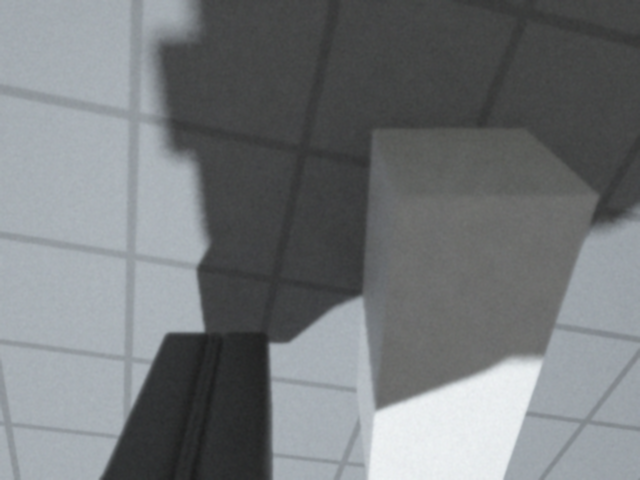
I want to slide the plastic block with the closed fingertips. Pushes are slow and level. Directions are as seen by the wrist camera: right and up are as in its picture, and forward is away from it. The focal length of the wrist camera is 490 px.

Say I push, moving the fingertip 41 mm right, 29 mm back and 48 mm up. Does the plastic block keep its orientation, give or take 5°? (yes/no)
no

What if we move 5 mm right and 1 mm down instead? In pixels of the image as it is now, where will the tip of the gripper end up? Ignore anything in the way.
(246, 378)

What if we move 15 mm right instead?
(292, 373)
